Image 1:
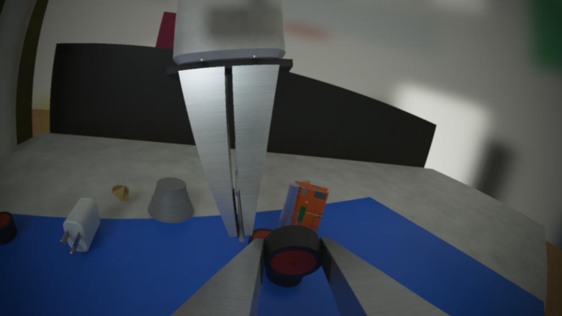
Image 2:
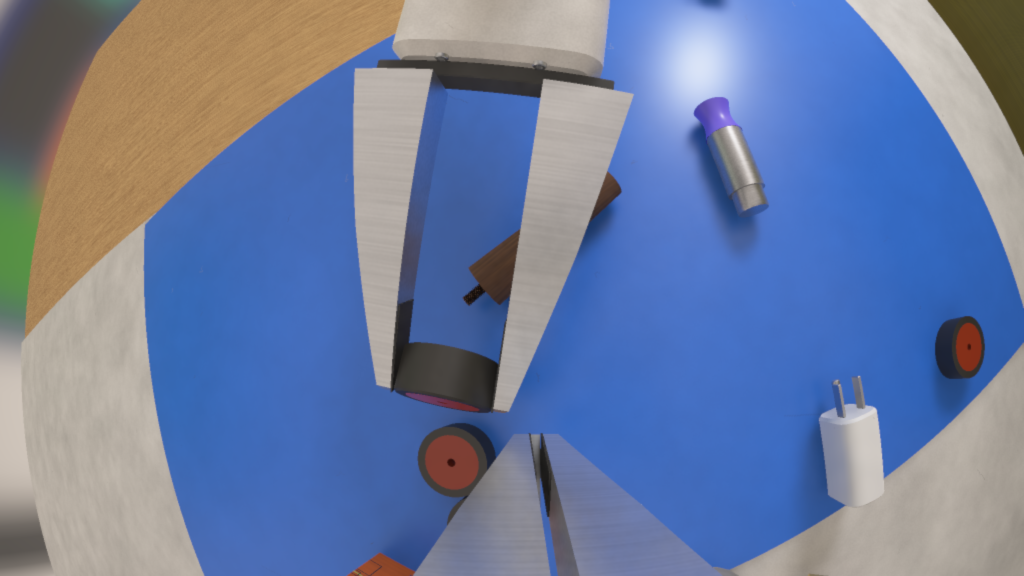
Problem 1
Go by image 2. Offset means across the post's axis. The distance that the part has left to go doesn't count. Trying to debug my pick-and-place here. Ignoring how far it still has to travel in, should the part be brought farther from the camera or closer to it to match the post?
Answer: Farther
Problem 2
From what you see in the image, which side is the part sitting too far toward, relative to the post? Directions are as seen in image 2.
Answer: The left
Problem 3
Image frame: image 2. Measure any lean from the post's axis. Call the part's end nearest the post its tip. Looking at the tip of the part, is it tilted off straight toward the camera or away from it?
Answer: Away
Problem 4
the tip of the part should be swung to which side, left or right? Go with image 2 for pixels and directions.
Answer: right
